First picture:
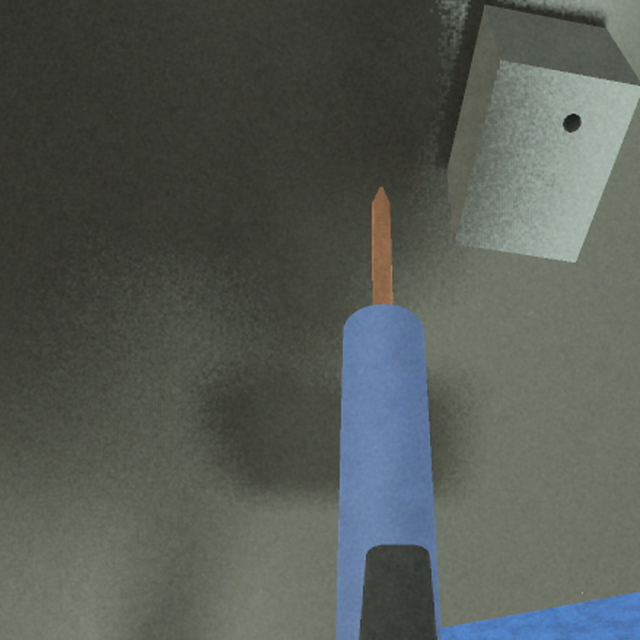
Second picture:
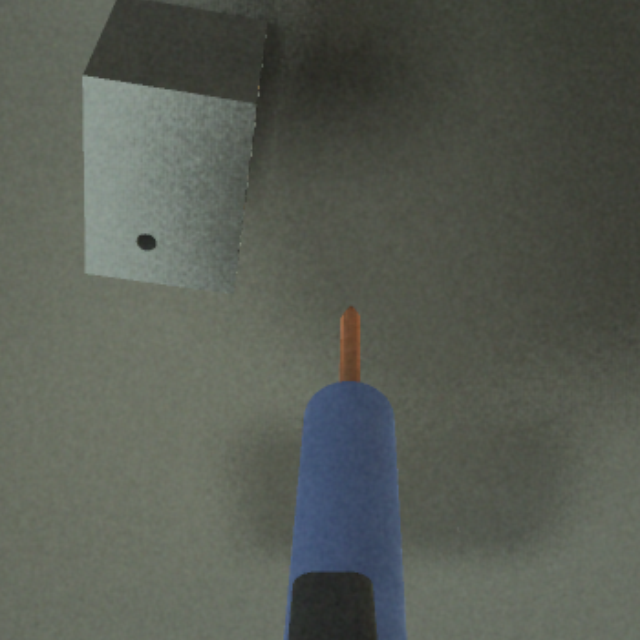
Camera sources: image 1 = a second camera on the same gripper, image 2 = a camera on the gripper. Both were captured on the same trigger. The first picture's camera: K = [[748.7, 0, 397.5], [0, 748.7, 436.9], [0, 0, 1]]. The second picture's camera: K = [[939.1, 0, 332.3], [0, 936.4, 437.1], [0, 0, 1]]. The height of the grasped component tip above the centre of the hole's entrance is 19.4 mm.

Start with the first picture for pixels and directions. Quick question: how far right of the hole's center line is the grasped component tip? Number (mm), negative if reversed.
-31.4
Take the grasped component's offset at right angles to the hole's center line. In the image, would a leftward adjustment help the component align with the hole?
No
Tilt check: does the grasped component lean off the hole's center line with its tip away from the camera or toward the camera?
toward
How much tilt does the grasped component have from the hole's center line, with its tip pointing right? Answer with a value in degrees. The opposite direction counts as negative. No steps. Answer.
1.3
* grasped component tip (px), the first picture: [380, 187]
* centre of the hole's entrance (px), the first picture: [572, 123]
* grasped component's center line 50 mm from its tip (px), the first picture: [385, 465]
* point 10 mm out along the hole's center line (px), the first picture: [582, 148]
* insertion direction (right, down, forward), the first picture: [0.00, -0.70, 0.71]
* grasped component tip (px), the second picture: [351, 306]
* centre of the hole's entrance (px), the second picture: [146, 242]
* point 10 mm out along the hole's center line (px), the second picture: [137, 279]
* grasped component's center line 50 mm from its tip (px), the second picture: [347, 532]
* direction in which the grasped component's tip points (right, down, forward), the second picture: [0.02, -0.56, 0.83]
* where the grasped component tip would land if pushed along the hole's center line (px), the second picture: [349, 231]
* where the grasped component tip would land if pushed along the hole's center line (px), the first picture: [382, 134]
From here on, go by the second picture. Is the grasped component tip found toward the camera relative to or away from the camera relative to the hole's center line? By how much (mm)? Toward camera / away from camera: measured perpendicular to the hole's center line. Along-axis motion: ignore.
toward, 7.1 mm
